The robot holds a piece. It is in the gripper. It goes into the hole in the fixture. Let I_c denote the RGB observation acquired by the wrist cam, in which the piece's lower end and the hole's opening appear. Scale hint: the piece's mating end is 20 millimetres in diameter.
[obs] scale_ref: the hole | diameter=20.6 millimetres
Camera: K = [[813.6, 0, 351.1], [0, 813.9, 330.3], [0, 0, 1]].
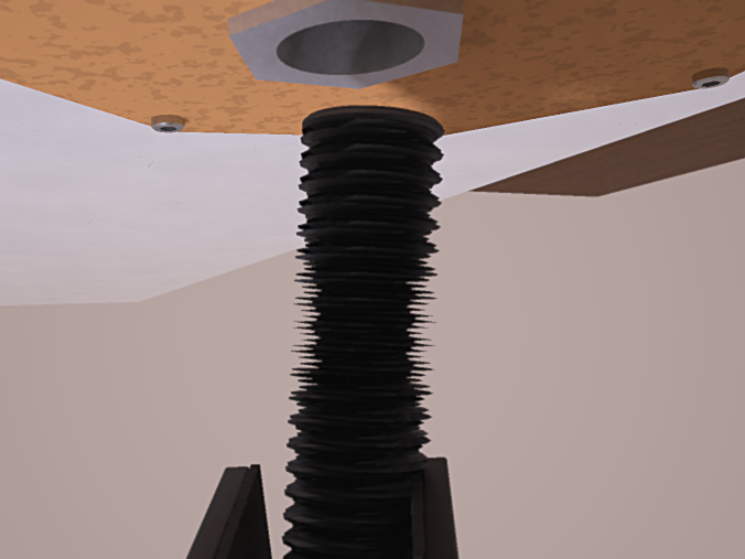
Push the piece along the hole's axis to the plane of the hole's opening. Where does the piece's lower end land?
[367, 44]
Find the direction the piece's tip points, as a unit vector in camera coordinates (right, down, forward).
[0.05, -1.00, 0.00]
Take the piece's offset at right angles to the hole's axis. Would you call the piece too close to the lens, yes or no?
Yes
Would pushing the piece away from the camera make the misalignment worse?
No
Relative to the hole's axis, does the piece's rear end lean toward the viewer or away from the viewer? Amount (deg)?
1.2° away
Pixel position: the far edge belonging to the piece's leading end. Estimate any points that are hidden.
[372, 139]
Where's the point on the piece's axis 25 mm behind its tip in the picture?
[364, 307]
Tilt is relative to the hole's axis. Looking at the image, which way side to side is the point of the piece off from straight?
Right
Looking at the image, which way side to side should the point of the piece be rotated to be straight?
Left
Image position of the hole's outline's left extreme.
[276, 55]
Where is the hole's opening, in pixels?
[350, 49]
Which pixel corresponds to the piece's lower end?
[372, 123]
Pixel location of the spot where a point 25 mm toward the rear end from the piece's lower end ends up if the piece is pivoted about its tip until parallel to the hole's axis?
[383, 306]
